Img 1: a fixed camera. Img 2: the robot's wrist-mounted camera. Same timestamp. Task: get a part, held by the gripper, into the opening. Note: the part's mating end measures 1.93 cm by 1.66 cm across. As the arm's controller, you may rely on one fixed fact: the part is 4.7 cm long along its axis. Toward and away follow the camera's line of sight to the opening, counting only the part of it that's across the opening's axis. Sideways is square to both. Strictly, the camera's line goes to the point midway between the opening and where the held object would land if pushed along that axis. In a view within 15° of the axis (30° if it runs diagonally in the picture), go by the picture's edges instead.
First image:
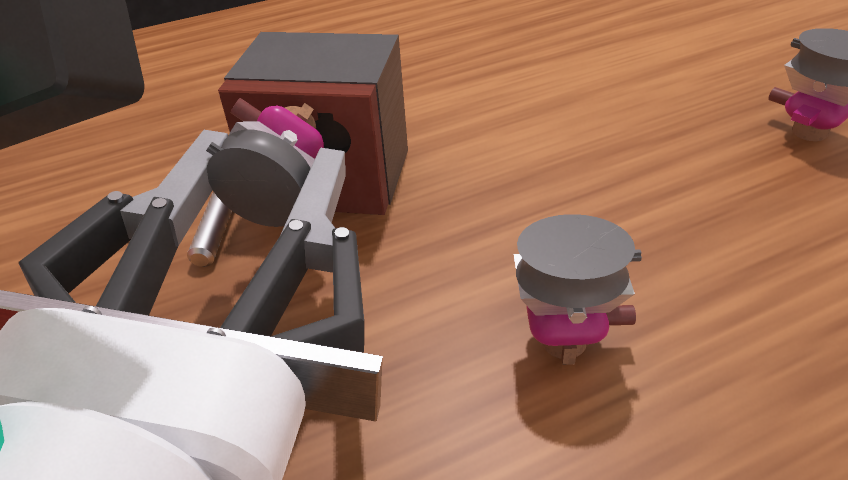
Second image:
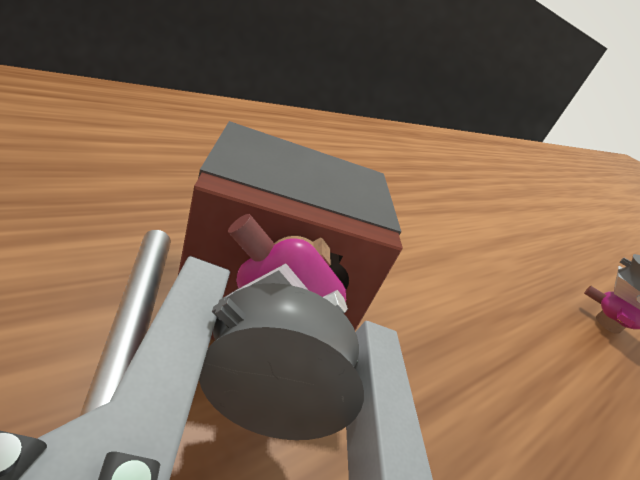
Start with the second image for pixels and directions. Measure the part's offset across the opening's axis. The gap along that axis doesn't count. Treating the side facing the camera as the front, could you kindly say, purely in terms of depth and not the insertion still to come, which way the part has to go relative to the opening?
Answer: Toward the back
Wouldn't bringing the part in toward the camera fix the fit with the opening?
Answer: No
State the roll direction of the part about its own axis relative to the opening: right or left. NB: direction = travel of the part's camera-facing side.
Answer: Right
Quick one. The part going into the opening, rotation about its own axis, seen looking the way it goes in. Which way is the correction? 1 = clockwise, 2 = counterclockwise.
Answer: 2
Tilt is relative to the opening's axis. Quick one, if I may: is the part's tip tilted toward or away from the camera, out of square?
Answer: Away
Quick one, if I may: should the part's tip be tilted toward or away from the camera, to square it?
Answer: Toward
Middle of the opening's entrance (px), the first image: (329, 138)
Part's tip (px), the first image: (297, 123)
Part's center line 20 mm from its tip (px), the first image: (281, 148)
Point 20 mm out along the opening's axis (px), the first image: (315, 165)
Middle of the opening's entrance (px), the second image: (320, 281)
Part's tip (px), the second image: (295, 258)
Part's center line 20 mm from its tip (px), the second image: (291, 301)
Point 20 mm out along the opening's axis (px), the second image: (320, 326)
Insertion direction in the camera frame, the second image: [-0.01, -0.58, 0.81]
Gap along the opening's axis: 3.6 mm
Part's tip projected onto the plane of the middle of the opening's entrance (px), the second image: (295, 251)
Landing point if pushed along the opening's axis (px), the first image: (299, 118)
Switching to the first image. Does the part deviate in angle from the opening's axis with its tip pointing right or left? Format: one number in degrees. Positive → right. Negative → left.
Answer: 1.4
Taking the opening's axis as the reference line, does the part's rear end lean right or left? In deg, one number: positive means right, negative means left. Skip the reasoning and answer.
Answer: -1.4
